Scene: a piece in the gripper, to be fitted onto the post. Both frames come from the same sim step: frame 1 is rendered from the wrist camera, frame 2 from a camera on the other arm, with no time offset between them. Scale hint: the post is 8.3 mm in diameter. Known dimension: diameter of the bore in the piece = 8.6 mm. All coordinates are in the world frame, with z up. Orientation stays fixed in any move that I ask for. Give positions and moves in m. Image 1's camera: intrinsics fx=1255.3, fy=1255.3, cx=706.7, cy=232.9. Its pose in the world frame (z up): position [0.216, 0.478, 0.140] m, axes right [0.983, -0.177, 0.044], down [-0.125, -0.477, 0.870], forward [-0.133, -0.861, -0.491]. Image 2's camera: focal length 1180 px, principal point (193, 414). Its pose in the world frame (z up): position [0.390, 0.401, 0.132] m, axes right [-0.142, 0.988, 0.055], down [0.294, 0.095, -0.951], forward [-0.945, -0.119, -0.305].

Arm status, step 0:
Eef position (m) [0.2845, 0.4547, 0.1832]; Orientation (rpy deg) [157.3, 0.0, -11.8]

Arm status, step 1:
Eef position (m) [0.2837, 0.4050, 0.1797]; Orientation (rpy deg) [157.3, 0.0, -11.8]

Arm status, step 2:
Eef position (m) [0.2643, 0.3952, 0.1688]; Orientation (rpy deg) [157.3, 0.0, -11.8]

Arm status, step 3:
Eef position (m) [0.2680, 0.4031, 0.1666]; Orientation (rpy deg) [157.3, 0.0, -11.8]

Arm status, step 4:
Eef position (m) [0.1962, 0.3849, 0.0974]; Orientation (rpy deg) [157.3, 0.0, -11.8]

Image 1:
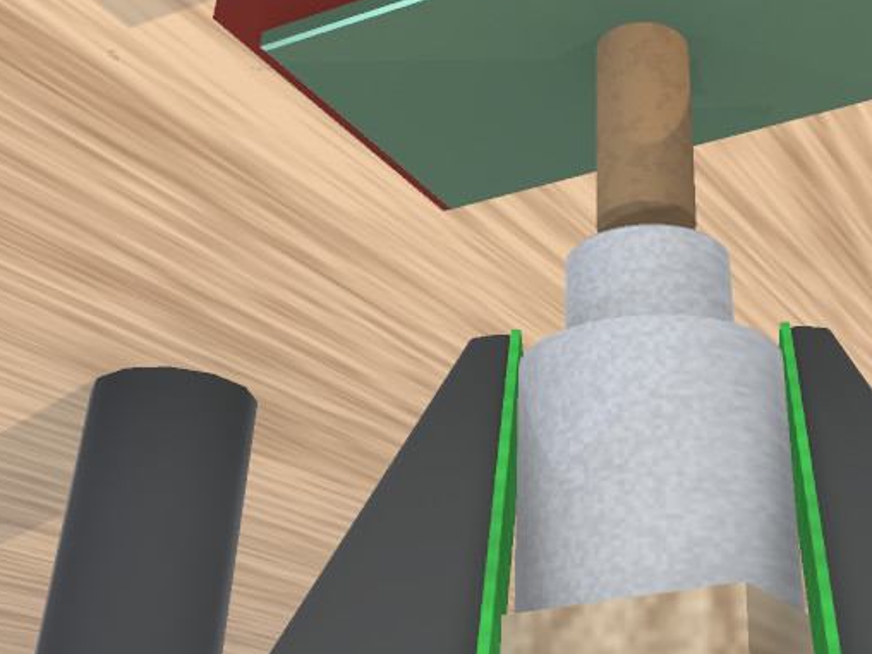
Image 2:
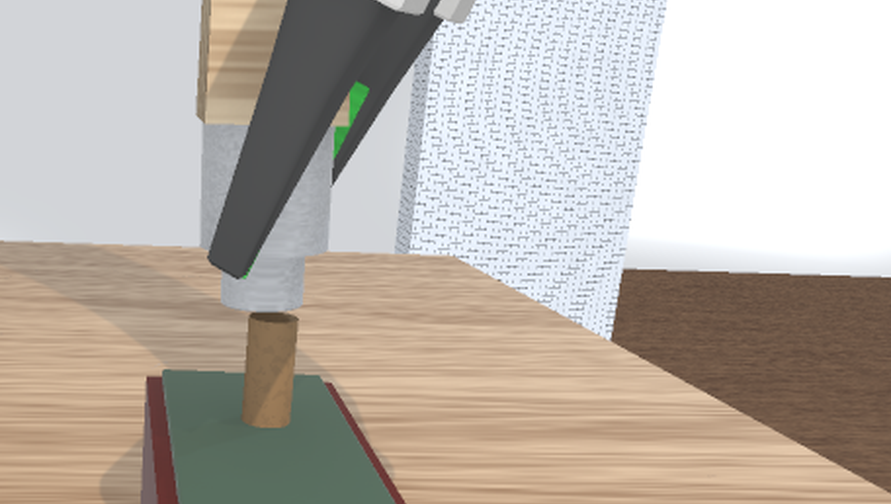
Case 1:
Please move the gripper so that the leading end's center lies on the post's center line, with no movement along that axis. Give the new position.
[0.1966, 0.3871, 0.0974]
